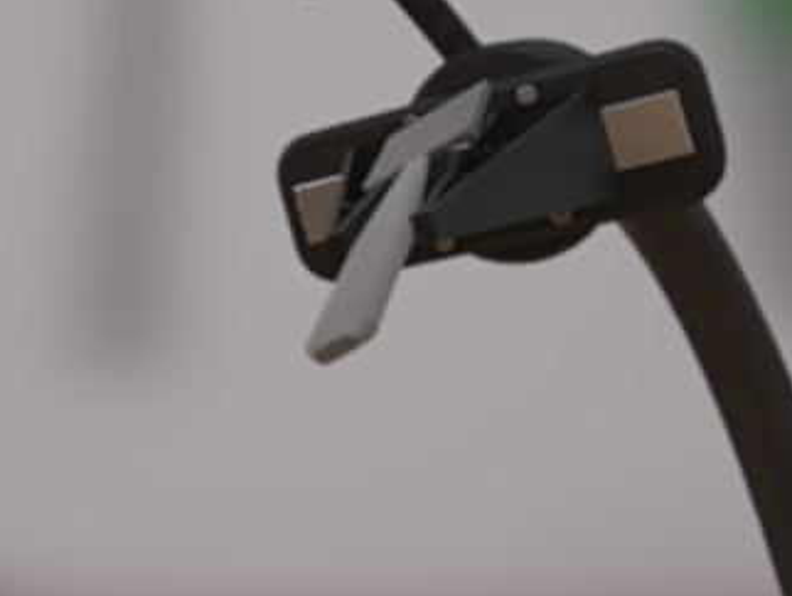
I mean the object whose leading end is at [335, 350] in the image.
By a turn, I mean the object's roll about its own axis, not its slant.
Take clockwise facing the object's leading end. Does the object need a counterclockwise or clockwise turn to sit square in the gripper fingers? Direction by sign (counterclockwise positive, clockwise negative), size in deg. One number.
-16
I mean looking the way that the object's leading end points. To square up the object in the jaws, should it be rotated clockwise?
No
